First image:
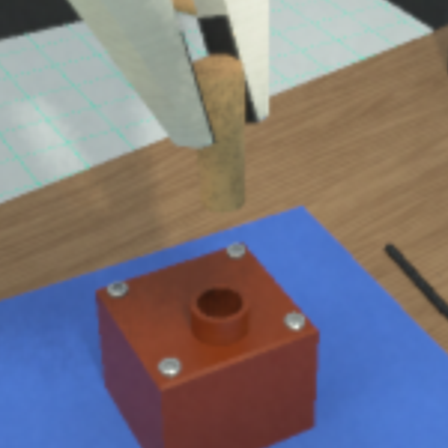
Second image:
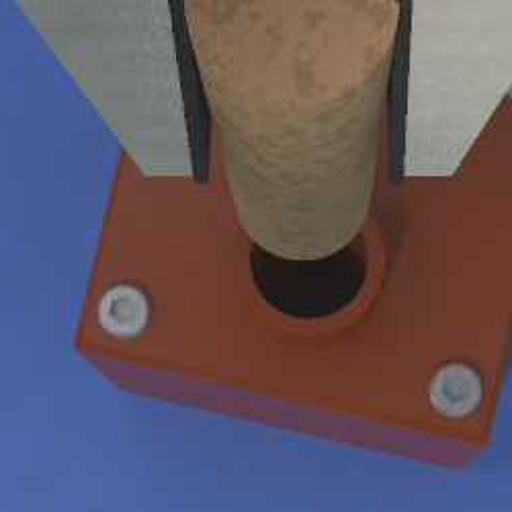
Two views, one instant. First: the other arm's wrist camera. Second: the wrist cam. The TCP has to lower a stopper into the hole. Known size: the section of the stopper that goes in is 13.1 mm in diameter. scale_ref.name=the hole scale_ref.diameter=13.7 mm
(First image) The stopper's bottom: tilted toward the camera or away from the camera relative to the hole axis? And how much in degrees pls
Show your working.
If it were straight, the stopper would be seen about 54° from end-on
It's seen about 57° from end-on
Its top leans 57 - 54 = 3° away from the camera, so its bottom points toward the camera
So: Toward, 3°
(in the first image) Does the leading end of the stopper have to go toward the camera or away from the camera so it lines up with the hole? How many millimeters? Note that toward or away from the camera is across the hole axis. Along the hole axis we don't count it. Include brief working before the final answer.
Bottom at (223, 200), hole at (219, 302)
Gap along the axis ≈ 38.2 mm
Pushed straight in, it lands at (224, 305)
Its miss has a component of 3.1 px toward the camera
Scale that way ≈ 2.23 px/mm
Offset = 3.1 / 2.23 = 1.4 mm
So: Away, 1.4 mm
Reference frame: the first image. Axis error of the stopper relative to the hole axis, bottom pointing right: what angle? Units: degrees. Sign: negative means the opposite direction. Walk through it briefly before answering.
Bottom at (223, 200)
30 mm back along its center line: (218, 104)
If it were straight, that would be at (222, 106)
The difference has a component of 3.3 px left
At about 3.85 px/mm, that's 3.3 / 3.85 = 0.9 mm
Its top leans asin(0.9 / 30) = 2° that way, so its bottom points right
So: 2
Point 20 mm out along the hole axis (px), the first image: (219, 249)
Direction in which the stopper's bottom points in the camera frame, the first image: [-0.01, 0.85, 0.53]
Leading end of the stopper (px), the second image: (302, 193)
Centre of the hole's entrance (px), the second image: (308, 260)
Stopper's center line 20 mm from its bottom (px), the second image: (298, 115)
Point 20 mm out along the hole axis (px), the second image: (305, 219)
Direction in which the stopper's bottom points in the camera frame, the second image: [-0.01, 0.07, 1.00]
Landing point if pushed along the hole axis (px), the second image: (310, 276)
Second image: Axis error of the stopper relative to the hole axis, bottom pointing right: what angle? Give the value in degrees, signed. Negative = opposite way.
0
